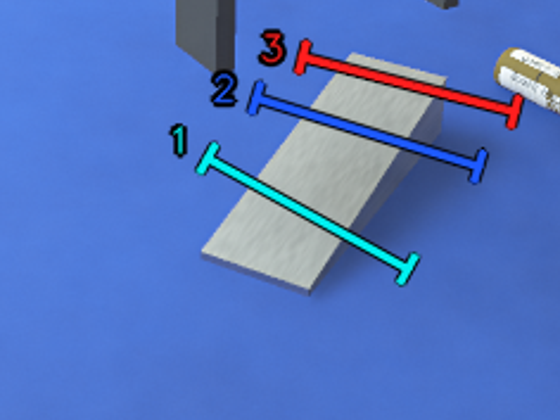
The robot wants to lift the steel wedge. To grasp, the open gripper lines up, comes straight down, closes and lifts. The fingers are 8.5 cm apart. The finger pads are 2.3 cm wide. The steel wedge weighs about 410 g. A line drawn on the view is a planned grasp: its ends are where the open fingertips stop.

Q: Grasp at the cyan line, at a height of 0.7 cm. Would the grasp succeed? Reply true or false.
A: false
